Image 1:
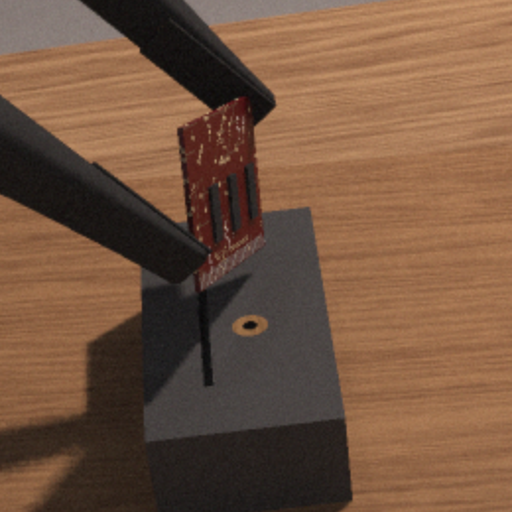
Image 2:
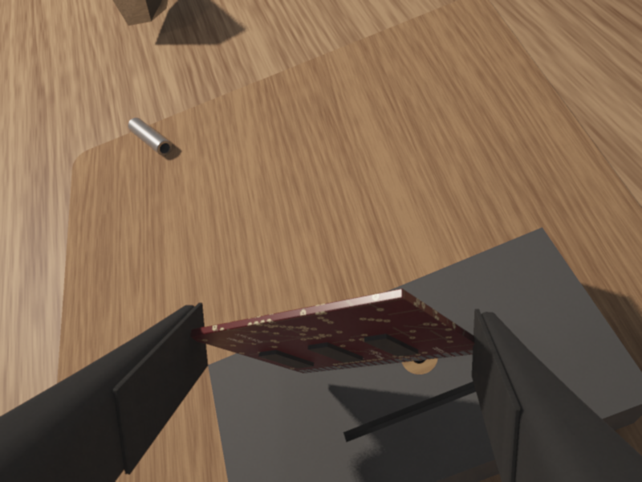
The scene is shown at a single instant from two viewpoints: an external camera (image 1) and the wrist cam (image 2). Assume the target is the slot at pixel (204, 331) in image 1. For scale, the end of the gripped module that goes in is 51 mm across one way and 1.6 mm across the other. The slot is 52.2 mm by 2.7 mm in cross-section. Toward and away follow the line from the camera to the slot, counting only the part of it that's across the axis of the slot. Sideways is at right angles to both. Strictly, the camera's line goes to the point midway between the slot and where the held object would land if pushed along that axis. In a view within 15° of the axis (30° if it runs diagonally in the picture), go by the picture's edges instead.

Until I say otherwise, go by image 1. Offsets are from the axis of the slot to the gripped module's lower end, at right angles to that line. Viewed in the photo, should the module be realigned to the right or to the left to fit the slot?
Left
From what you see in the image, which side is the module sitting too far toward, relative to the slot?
The right
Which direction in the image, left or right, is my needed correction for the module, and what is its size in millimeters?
Left, 10 mm
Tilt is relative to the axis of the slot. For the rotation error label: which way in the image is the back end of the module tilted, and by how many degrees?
Right, 2°
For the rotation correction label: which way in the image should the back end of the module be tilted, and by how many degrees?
Left, 2°
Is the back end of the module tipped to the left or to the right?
right
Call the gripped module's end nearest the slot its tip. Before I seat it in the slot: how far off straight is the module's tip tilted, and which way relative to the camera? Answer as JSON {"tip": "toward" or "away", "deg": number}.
{"tip": "toward", "deg": 19}
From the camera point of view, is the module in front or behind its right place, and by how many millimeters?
Behind, 8 mm
